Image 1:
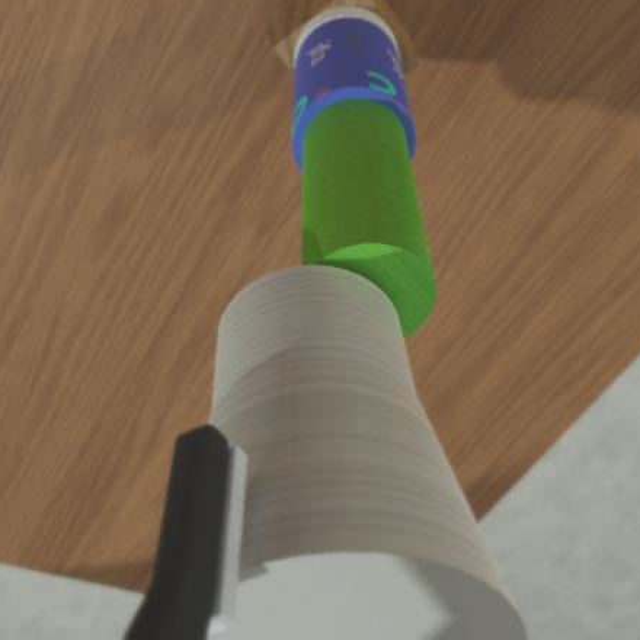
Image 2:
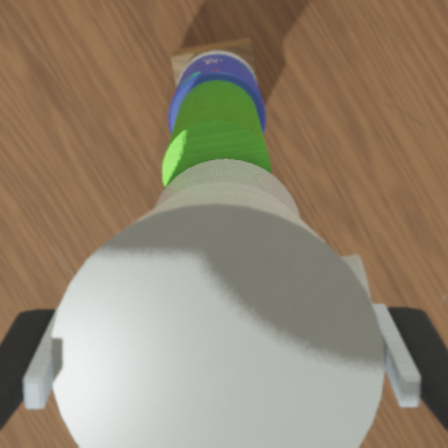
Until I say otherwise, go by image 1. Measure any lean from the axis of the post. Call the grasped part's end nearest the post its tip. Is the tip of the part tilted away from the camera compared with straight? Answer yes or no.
yes

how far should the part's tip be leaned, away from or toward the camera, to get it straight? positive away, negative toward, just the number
-3.4°

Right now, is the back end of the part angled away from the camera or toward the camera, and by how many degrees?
Toward the camera, 3.4 degrees

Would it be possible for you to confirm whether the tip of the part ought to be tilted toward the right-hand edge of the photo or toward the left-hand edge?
It ought to be tilted toward the right-hand edge.

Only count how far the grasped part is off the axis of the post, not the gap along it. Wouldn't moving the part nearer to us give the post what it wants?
Yes

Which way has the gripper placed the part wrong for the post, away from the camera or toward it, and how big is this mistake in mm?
Away from the camera, 7.0 mm.

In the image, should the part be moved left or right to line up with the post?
Right

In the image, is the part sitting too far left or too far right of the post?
Left

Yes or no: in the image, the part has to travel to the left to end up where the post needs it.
No
